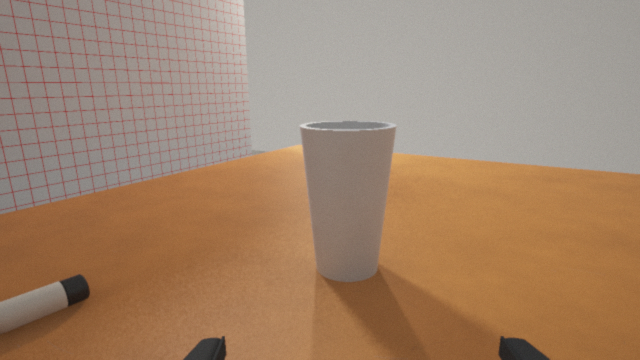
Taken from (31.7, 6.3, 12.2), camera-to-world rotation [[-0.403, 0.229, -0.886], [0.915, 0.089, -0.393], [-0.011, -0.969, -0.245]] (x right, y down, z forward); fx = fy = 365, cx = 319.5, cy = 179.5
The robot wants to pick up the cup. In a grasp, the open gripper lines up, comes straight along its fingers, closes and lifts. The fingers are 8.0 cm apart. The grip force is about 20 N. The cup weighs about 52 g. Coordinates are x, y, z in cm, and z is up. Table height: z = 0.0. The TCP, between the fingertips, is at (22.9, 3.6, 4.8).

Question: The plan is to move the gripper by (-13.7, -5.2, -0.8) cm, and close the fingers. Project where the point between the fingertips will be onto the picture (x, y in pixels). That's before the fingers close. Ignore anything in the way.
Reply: (349, 209)

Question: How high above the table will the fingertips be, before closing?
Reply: 4.0 cm

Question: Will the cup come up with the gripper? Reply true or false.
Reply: true

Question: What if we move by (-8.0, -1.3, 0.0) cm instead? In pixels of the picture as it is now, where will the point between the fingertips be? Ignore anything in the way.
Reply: (384, 237)

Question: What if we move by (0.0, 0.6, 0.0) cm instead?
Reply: (382, 350)

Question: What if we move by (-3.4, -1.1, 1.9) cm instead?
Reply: (362, 237)

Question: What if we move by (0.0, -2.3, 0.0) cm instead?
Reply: (292, 325)
